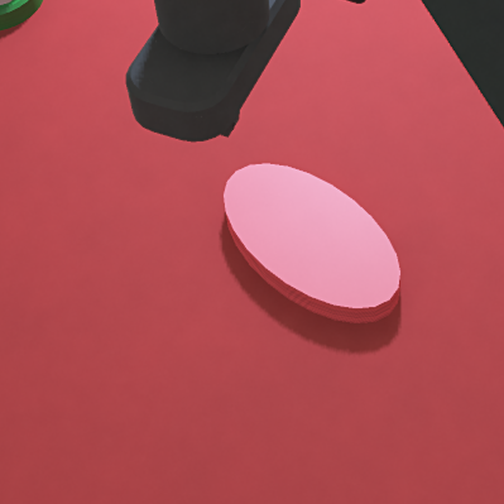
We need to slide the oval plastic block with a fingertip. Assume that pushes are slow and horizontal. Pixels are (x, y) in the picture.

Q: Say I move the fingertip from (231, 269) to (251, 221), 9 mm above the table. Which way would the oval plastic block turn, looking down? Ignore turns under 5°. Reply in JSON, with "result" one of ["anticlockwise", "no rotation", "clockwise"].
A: {"result": "clockwise"}
